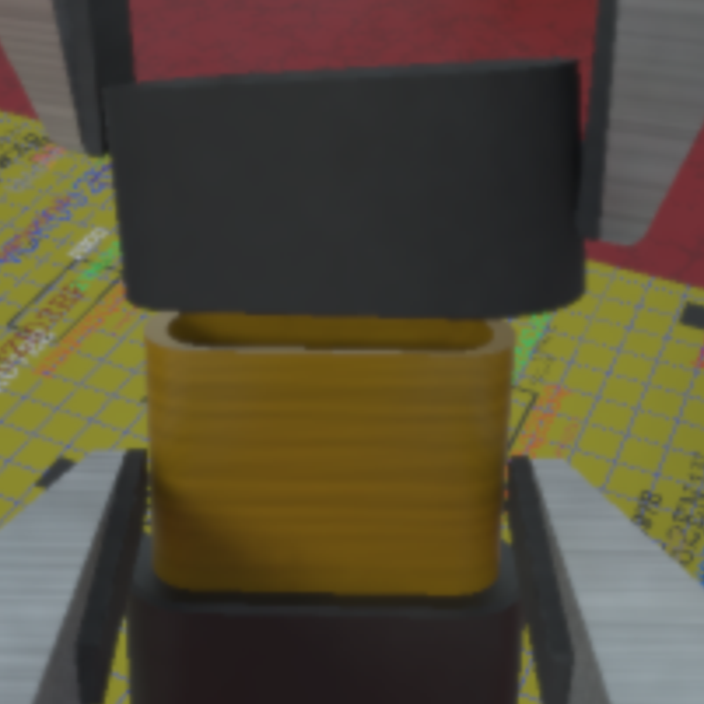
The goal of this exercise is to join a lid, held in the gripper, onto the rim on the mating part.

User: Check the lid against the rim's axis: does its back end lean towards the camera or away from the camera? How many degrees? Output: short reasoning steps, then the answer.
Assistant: Leading end at x=346, y=294
10 mm back along its center line: x=337, y=169
If it were straight, that would be at x=349, y=172
The difference has a component of 4.7 px away from the camera
At about 3.42 px/mm, that's 4.7 / 3.42 = 1.4 mm
Its back end leans asin(1.4 / 10) = 8° that way, so its leading end points towards the camera
Answer: 8 deg away

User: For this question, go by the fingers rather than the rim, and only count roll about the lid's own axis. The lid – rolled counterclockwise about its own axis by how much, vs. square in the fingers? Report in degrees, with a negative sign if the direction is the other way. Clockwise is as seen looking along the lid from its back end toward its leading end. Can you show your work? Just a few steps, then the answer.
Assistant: Across its leading end, its midline runs from x=141, y=290 to x=582, y=298
Square in the fingers, that would run from x=139, y=291 to x=583, y=298
So it's rolled about 1° clockwise
Answer: -1

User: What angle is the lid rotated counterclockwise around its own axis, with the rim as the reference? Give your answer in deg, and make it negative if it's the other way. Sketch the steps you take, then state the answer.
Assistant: Across its leading end, its midline runs from x=141, y=290 to x=582, y=298
Matched to the rim, that would run from x=111, y=310 to x=583, y=278
So it's rolled about 22° clockwise
Answer: -22

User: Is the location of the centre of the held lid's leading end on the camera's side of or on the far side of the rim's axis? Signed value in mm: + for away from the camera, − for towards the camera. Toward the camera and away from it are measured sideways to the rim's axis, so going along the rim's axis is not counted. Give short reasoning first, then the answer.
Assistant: Leading end at x=346, y=294, rim at x=330, y=328
Gap along the axis ≈ 8.8 mm
Pushed straight on, it lands at x=344, y=395
Its miss has a component of 65.9 px towards the camera
Scale that way ≈ 4.62 px/mm
Offset = 65.9 / 4.62 = 14.3 mm
Answer: -14.3

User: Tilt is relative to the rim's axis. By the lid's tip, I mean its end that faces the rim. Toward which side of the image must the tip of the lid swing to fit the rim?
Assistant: Left
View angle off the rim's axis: 68 deg
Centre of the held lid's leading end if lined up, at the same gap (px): x=331, y=237
